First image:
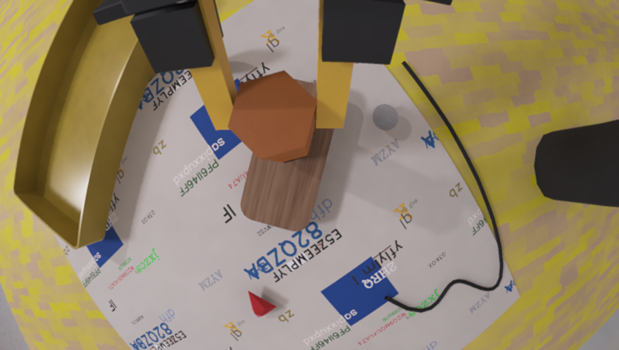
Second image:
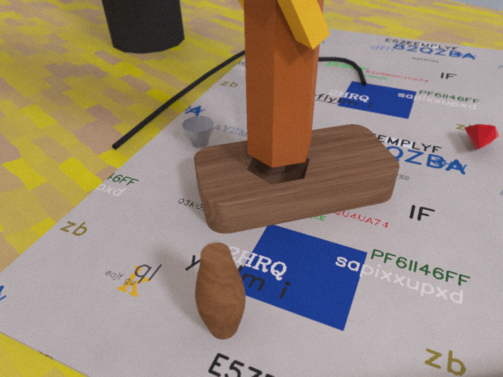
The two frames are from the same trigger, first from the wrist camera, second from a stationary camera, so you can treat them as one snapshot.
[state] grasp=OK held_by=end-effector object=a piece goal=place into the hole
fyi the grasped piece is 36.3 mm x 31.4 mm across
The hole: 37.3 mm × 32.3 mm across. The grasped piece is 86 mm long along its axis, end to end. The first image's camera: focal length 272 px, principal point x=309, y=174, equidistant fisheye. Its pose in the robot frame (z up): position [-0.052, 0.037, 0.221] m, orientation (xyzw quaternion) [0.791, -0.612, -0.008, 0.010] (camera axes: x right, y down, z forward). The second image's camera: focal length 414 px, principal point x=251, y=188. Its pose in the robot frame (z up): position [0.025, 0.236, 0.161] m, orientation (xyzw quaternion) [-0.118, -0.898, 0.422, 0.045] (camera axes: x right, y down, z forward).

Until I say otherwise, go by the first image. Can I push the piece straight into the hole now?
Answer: Yes. It's lined up and straight, so push it straight in.

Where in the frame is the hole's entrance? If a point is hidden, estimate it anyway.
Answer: x=290, y=138

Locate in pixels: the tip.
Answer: x=288, y=137

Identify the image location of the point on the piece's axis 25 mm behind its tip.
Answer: x=285, y=132

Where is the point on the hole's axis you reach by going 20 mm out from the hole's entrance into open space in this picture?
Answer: x=288, y=135

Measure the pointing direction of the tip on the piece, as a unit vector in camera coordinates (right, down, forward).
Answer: [0.00, -0.03, 1.00]

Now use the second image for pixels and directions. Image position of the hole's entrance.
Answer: x=278, y=164

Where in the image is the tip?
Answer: x=279, y=148

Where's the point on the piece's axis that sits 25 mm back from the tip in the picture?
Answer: x=281, y=107

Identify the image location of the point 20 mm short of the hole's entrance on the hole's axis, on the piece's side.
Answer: x=279, y=134

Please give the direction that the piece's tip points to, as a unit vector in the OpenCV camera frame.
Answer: [0.02, 0.77, 0.64]

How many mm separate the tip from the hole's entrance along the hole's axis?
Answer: 11.0 mm

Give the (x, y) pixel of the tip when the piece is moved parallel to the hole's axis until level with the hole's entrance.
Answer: x=279, y=164

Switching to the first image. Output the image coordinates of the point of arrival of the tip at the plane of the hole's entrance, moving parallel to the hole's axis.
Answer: x=290, y=138

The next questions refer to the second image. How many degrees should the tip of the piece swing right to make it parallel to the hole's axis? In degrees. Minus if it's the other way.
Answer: 0
